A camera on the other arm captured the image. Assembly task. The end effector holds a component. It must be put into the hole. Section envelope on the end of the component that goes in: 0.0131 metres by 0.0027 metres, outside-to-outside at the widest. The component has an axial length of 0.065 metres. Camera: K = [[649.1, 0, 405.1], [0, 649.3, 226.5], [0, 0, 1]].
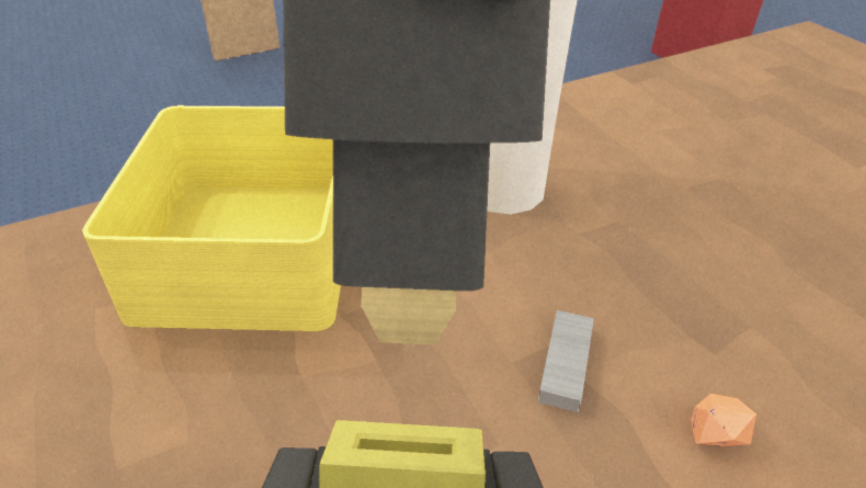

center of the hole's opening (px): x=405, y=443
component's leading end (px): x=408, y=341
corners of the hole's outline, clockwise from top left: x=360, y=434, x=452, y=440, x=452, y=452, x=356, y=446
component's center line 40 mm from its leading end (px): x=414, y=49
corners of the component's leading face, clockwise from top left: x=381, y=338, x=435, y=340, x=435, y=345, x=380, y=342
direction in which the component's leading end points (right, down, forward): [-0.02, 0.98, 0.19]
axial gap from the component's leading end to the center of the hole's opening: 15.6 mm
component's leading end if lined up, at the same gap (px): x=408, y=341
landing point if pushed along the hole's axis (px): x=405, y=443
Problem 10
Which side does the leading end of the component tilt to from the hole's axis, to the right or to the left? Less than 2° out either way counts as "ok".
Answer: ok
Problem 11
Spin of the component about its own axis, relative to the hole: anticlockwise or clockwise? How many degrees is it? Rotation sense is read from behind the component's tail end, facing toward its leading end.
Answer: 0°
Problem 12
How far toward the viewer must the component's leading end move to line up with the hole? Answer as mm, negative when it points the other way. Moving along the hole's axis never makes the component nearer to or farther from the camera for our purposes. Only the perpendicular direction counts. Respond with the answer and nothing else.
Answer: 0.0
